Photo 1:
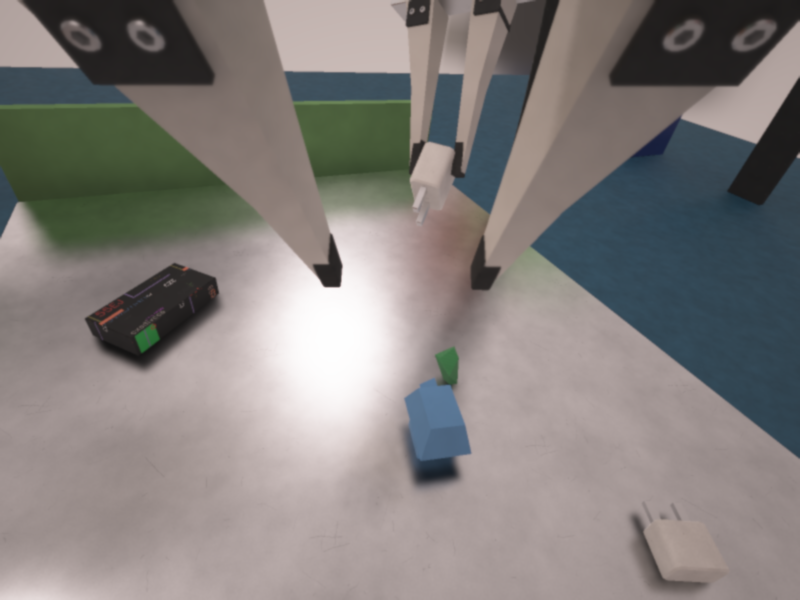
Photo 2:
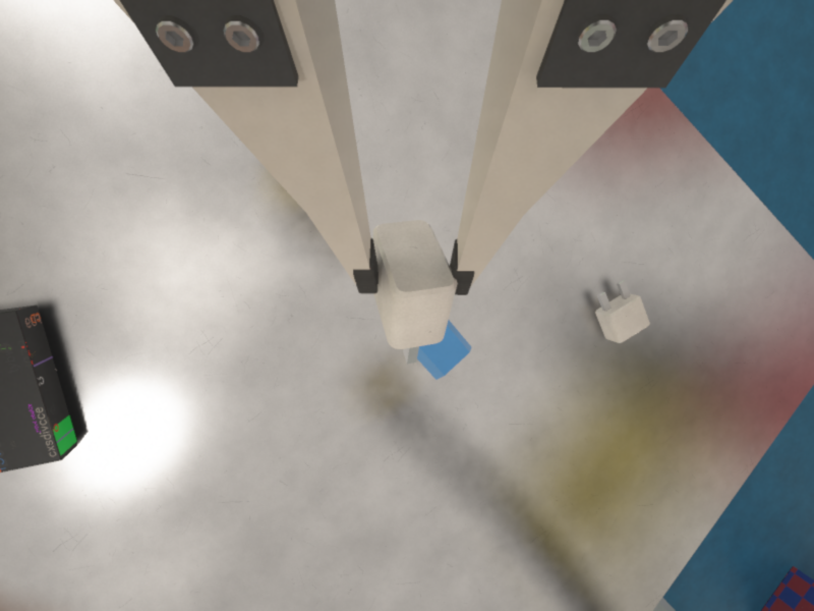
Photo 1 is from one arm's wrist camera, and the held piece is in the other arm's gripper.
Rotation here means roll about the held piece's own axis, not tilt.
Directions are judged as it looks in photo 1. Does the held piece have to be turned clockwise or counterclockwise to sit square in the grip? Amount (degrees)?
16° counterclockwise
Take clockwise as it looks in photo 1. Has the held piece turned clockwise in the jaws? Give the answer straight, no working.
yes
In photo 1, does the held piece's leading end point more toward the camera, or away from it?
toward
